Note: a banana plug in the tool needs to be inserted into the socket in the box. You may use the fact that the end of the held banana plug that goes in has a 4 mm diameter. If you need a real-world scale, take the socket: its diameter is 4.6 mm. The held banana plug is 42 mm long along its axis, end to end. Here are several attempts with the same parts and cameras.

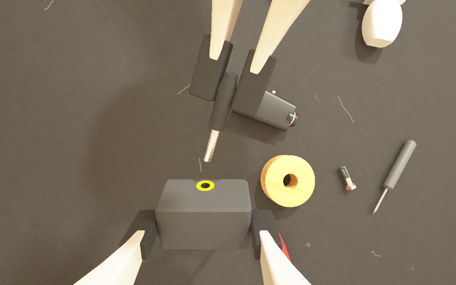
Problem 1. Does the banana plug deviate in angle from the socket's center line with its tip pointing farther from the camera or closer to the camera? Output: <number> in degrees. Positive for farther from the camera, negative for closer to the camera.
+5
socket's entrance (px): (205, 185)

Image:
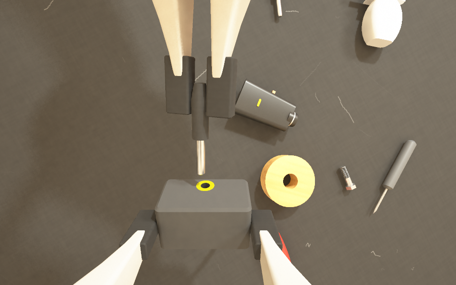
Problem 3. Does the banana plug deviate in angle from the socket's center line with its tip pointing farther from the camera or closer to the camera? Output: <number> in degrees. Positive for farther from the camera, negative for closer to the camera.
-5
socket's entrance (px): (205, 185)

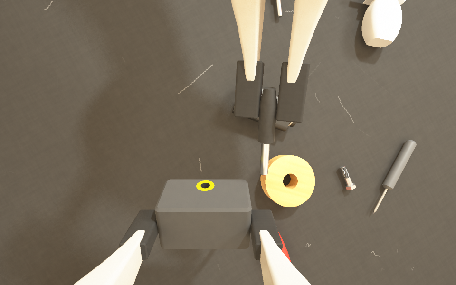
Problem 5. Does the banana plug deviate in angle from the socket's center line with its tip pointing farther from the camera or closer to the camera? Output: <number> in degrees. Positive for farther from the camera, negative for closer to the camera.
0
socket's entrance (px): (205, 185)

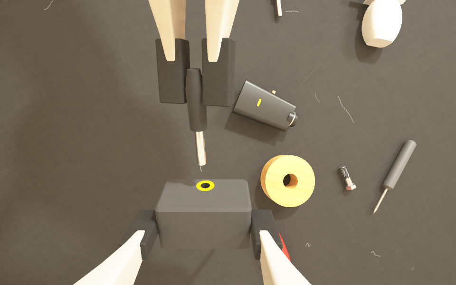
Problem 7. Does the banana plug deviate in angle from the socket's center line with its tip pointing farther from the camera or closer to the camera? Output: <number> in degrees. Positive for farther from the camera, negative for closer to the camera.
+3
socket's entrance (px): (205, 185)

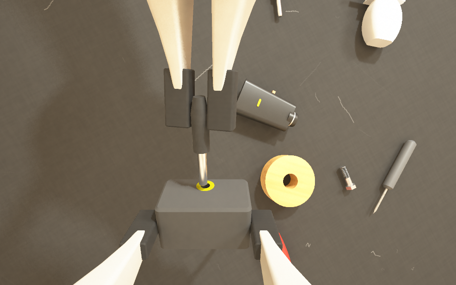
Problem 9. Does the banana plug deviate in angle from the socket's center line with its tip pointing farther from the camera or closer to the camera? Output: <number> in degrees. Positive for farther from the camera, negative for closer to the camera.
-1
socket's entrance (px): (205, 185)

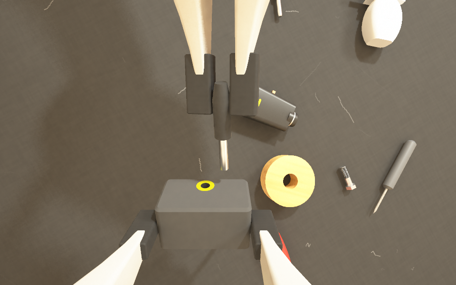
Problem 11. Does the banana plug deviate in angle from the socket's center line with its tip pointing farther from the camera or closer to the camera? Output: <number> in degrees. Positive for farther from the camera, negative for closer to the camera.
+5
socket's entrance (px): (205, 185)

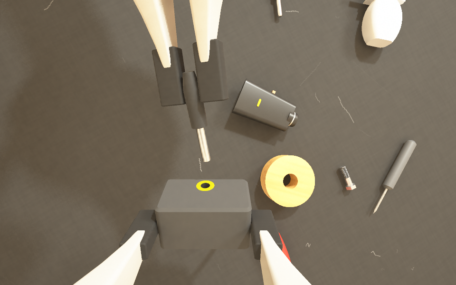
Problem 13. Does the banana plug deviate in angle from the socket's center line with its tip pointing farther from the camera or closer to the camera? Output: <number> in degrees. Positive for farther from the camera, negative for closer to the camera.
-3
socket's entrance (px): (205, 185)

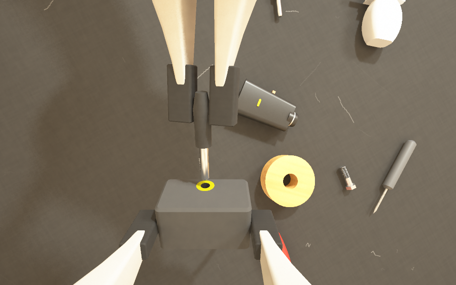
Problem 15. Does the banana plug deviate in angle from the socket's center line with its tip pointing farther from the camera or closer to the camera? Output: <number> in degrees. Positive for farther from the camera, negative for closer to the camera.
0
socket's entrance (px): (205, 185)
